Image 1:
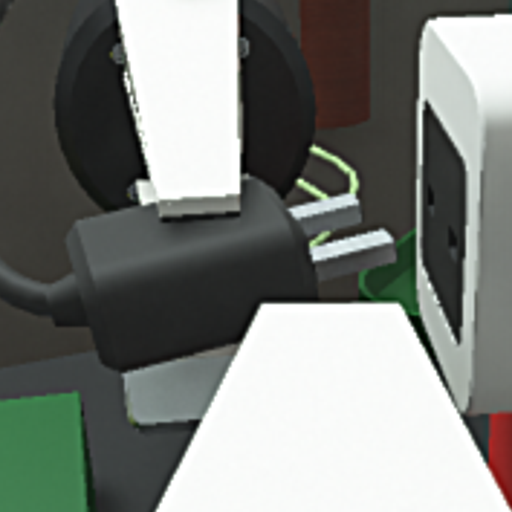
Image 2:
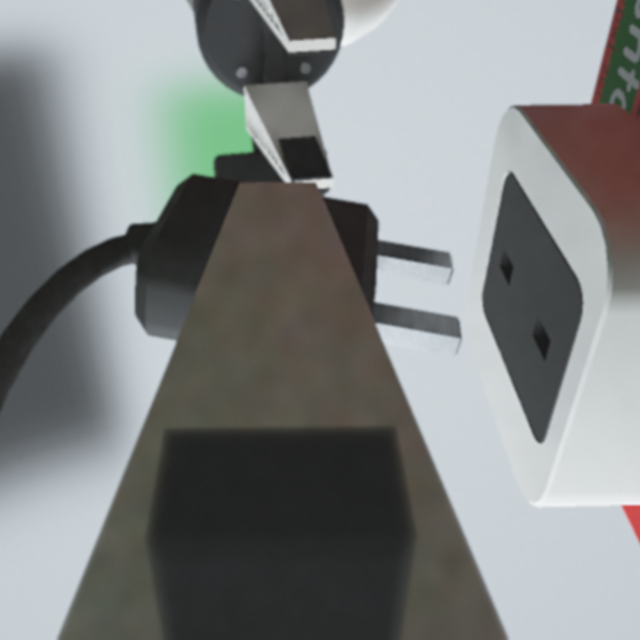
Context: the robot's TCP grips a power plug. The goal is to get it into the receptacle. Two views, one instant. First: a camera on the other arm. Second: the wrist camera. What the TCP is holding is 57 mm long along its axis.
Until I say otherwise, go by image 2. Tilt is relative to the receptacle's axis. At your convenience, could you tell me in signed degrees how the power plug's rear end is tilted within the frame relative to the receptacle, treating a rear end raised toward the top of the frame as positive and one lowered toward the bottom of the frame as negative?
+11°
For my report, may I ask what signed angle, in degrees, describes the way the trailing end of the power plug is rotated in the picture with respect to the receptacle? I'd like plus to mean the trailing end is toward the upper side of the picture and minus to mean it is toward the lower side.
+11°
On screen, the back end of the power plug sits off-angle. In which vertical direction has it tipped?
Up
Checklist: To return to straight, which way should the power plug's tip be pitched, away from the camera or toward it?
The tip should be pitched 3° away from the camera.
